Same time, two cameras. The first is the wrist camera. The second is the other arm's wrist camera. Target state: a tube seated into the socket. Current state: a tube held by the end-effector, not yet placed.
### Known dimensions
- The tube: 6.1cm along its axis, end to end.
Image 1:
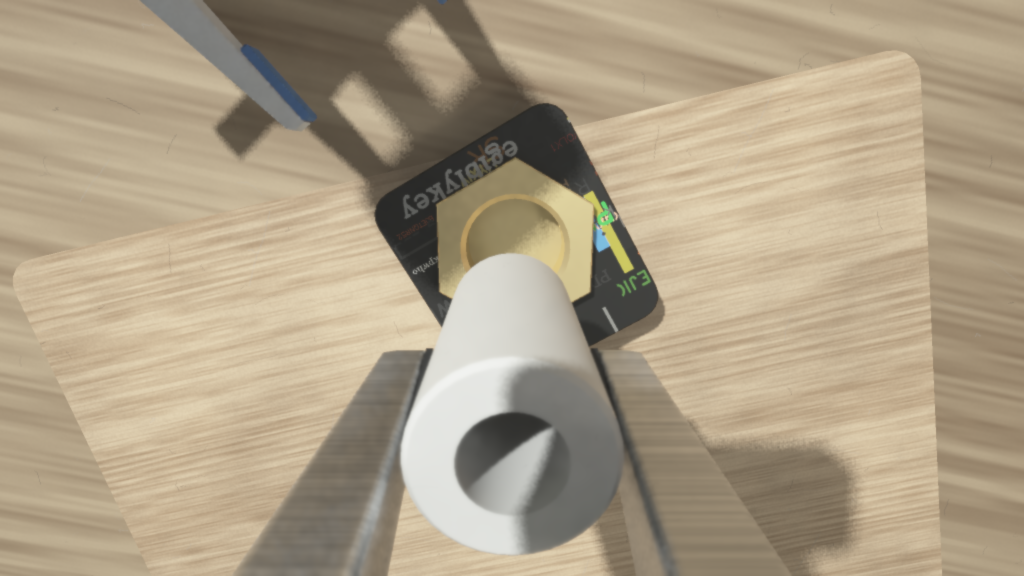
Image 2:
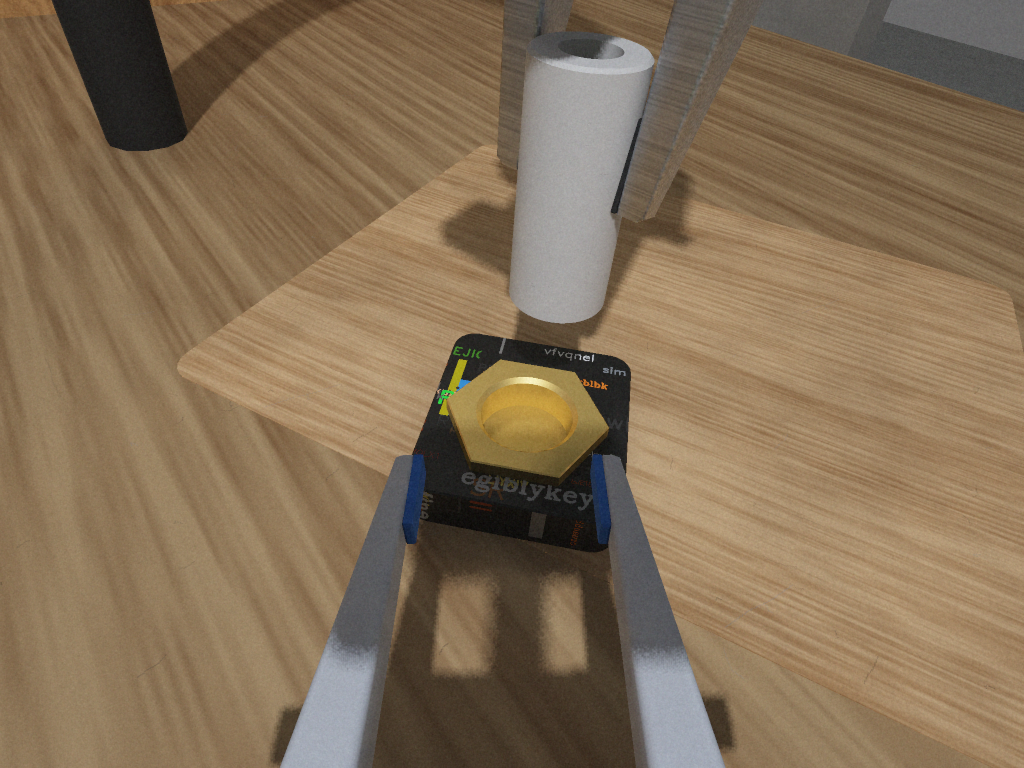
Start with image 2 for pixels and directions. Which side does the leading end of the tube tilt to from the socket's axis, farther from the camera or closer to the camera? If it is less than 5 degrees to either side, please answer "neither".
neither

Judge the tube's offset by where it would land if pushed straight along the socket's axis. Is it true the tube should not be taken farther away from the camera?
Yes

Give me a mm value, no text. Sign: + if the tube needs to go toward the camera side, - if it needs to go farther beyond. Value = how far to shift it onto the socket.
4.0
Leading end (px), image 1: (511, 311)
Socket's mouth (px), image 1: (515, 249)
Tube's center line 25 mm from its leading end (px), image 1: (511, 352)
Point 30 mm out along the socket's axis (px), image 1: (516, 272)
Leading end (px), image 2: (556, 293)
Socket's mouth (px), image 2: (527, 412)
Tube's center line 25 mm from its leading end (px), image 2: (568, 209)
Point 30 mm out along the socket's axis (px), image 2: (535, 341)
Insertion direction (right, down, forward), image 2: [-0.07, 0.72, 0.69]
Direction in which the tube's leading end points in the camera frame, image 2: [-0.07, 0.72, 0.69]
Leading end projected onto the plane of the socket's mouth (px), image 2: (540, 405)
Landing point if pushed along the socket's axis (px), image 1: (511, 267)
